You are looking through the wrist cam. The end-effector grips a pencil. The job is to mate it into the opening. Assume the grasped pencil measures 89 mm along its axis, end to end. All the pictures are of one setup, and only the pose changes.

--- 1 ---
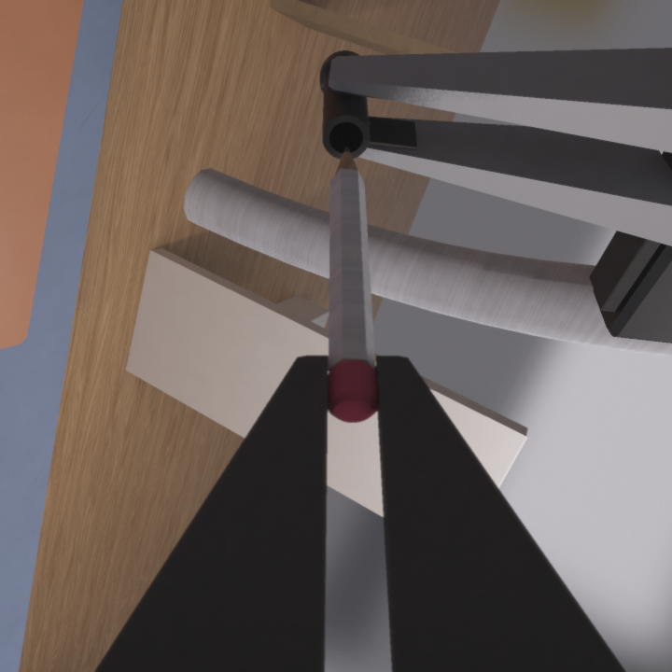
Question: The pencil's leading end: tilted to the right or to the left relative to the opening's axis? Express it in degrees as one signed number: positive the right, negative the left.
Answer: 0
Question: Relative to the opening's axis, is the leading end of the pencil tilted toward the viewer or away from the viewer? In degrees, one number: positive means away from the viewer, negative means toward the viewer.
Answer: 0
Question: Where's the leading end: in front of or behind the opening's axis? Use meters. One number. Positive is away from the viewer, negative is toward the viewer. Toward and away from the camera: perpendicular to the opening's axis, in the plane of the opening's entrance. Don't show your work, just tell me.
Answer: -0.0017
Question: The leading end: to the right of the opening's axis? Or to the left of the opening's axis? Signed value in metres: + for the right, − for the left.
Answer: 0.0001
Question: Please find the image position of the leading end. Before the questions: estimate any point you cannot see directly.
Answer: (346, 148)
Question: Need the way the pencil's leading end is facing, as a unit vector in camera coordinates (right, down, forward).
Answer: [0.00, -0.75, 0.66]
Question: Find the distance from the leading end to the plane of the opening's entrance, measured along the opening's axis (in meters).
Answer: 0.0085 m

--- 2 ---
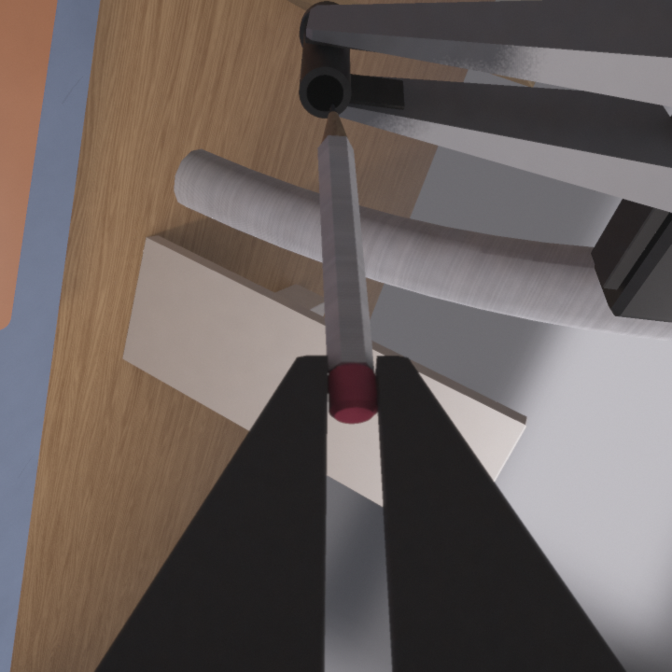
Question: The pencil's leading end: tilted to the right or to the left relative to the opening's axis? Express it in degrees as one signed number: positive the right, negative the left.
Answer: -3
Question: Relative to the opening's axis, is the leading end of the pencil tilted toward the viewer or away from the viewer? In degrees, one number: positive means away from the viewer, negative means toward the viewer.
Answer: -8
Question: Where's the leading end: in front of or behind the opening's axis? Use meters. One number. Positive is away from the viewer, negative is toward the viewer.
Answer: 0.0010
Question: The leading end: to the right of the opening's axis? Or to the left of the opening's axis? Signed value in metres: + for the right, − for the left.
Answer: 0.0021
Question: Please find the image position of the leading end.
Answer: (332, 105)
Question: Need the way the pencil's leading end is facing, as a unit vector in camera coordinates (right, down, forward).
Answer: [-0.04, -0.84, 0.53]
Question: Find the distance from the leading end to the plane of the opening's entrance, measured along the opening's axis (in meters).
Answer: 0.0045 m

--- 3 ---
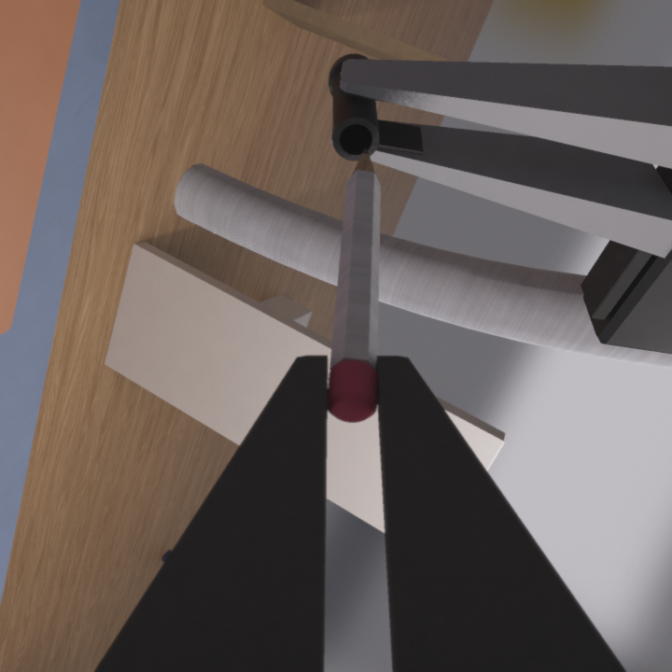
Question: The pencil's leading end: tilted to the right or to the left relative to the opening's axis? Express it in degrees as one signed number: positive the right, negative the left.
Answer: 4
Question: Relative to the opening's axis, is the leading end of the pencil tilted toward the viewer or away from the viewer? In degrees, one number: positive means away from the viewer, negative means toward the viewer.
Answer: 1
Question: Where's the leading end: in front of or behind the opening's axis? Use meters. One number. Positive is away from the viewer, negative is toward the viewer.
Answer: -0.0029
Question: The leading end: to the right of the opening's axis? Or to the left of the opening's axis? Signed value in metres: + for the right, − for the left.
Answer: 0.0026
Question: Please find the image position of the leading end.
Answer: (365, 149)
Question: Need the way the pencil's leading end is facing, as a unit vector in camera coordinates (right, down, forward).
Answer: [0.07, -0.74, 0.67]
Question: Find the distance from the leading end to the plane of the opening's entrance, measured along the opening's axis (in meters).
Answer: 0.0111 m
